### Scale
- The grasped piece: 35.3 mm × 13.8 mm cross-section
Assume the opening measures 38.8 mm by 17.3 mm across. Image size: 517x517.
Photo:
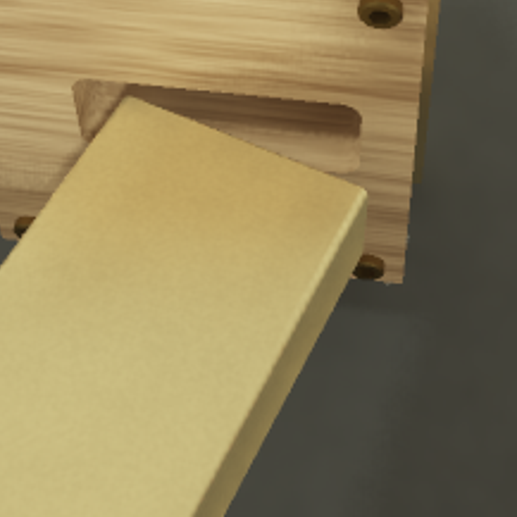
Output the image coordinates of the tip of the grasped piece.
(244, 171)
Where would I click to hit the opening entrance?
(217, 126)
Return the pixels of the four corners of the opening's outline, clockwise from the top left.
(69, 76), (362, 106), (359, 174), (83, 145)
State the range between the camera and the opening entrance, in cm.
22.2 cm
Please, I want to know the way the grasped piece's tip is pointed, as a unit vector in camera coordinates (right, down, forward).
[0.45, -0.56, 0.70]
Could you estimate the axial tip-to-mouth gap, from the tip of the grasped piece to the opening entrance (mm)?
6.4 mm
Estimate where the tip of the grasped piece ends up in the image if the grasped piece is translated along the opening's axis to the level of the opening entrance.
(250, 129)
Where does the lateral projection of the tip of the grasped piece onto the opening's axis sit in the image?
(210, 168)
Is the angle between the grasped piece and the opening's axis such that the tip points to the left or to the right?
Right
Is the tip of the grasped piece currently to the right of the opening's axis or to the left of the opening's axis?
Right
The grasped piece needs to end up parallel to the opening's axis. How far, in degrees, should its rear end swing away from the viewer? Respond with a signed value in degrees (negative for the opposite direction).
8
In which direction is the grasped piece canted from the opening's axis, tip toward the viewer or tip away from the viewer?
Away
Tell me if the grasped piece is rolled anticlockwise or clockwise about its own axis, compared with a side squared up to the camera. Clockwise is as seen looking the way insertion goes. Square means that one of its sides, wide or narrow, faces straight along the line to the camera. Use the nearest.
Anticlockwise
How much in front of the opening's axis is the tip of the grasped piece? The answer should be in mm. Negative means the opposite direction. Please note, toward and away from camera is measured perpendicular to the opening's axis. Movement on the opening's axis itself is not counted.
0.7
